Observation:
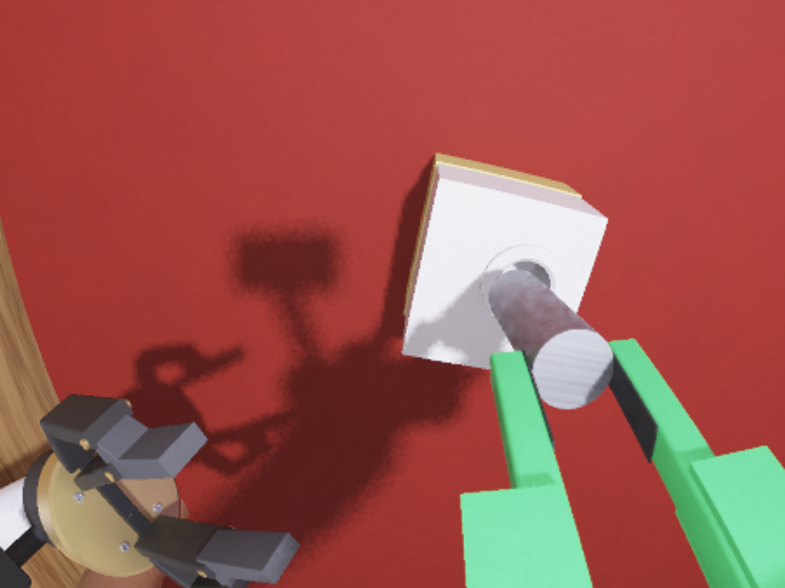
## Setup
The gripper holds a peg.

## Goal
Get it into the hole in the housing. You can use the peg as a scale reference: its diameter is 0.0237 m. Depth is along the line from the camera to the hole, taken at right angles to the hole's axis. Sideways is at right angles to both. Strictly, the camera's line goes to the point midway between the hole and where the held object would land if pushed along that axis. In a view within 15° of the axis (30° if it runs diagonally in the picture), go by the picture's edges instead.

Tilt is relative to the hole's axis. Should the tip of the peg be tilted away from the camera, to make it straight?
No

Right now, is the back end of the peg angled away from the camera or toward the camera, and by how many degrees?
Toward the camera, 7 degrees

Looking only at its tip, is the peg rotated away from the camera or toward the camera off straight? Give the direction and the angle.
Away from the camera, 7°

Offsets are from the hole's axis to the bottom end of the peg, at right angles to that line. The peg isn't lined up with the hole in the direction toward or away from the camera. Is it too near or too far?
Too near

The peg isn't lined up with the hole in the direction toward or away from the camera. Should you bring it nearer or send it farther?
Farther

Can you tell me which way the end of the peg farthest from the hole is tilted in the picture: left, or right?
Right

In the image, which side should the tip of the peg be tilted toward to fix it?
Right

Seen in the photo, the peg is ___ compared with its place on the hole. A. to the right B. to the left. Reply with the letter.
B
